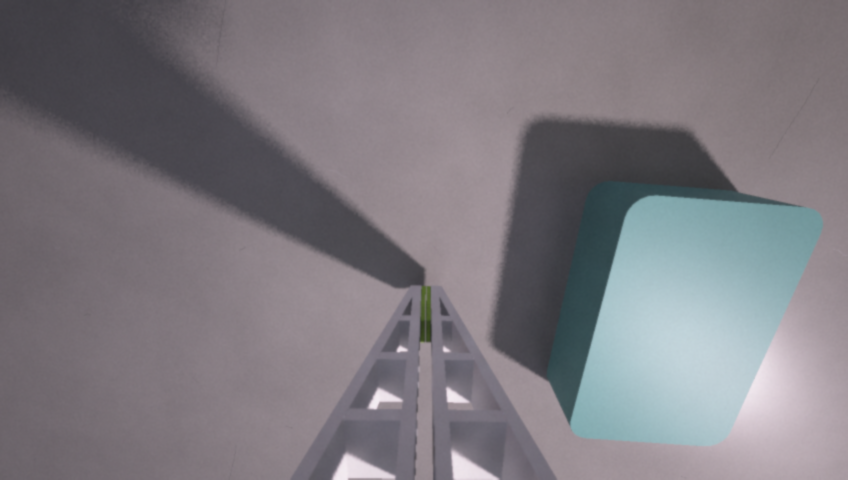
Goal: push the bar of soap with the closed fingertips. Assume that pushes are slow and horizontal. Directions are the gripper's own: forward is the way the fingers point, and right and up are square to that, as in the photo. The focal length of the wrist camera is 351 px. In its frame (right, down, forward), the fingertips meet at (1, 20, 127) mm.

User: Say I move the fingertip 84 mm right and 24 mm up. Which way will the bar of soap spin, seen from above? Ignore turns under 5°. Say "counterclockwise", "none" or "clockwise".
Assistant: clockwise
